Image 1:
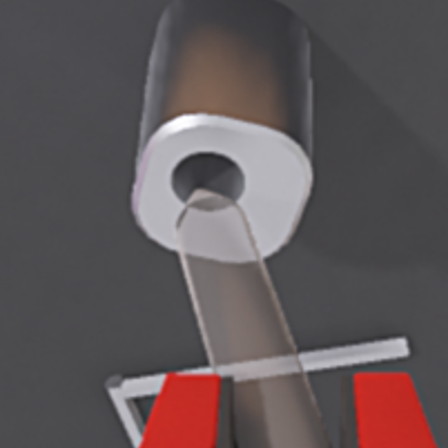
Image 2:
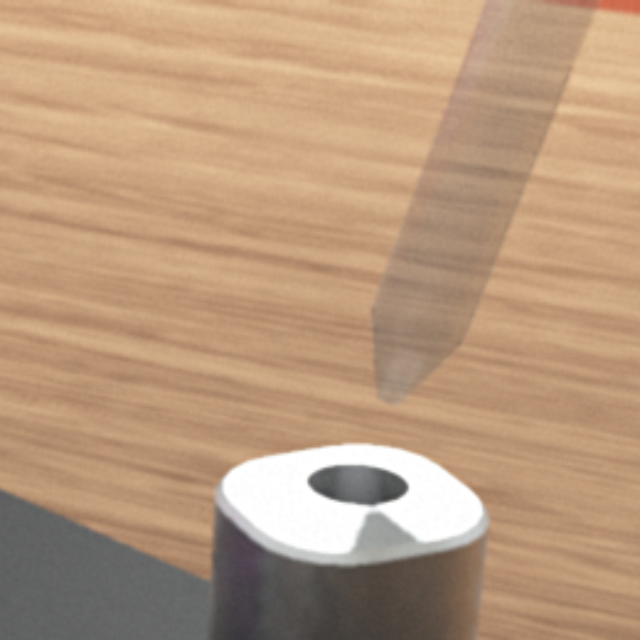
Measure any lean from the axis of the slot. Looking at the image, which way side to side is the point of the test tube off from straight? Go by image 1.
Left

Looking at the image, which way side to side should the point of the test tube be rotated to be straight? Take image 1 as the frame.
Right

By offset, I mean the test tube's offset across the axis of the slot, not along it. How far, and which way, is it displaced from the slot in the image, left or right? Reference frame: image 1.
1.1 mm left

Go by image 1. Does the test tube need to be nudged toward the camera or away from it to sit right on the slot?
Away from it

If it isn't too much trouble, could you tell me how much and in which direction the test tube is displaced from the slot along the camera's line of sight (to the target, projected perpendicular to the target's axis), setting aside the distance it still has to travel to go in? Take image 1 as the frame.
5.0 mm toward the camera

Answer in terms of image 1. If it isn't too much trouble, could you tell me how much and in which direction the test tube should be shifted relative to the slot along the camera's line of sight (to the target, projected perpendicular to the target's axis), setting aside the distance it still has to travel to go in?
5.0 mm away from the camera

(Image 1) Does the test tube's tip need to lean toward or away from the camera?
It needs to lean toward the camera.

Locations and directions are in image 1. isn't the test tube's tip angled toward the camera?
no
